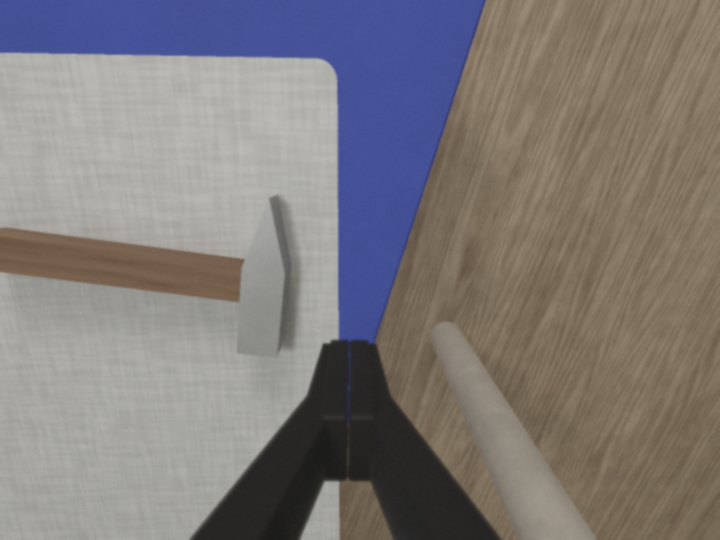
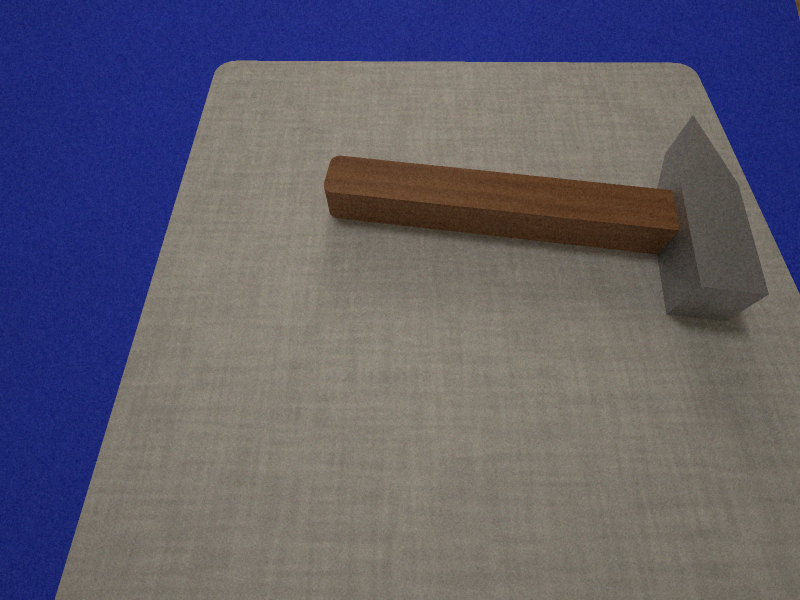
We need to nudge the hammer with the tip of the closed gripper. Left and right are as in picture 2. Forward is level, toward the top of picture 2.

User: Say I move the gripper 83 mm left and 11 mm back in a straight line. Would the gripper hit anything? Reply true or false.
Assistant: false
